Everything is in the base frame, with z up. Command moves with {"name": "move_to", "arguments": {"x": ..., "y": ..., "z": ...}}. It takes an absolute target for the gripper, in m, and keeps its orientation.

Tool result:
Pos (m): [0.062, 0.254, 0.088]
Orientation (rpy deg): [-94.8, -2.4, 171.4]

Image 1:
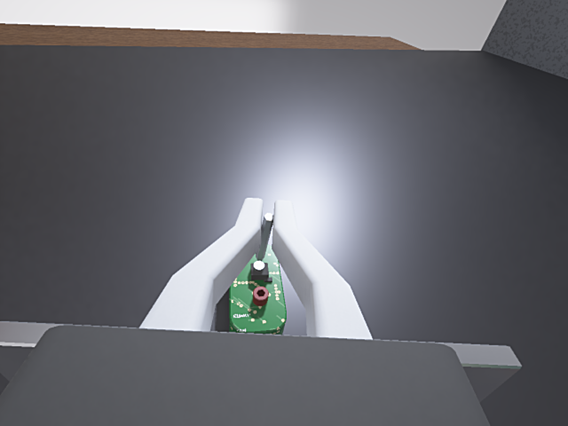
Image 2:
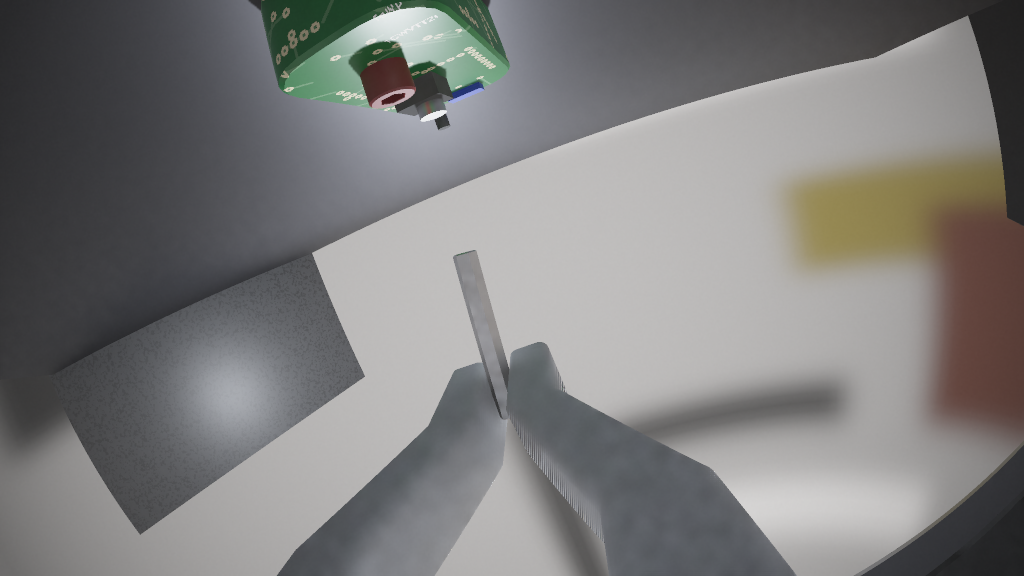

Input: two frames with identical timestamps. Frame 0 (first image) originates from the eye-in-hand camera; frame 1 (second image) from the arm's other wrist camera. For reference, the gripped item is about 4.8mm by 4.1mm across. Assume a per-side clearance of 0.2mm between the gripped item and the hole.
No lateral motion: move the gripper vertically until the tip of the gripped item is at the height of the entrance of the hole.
{"name": "move_to", "arguments": {"x": 0.062, "y": 0.254, "z": 0.055}}
